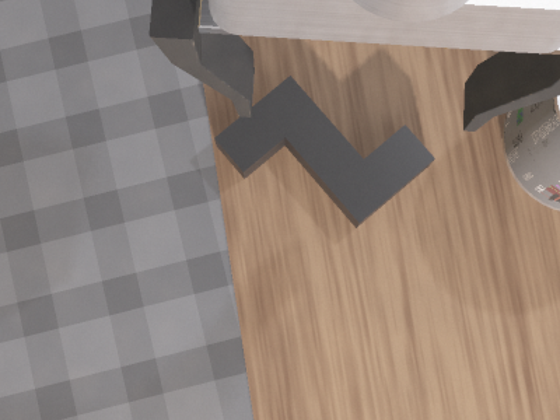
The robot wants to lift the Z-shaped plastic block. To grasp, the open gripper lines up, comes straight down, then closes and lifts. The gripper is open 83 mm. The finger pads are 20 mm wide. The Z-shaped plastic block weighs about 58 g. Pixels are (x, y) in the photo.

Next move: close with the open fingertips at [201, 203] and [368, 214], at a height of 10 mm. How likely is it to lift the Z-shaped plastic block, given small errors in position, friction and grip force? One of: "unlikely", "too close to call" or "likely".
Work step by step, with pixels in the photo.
Way in: a finger hits the Z-shaped plastic block at [381, 192].
Answer: unlikely
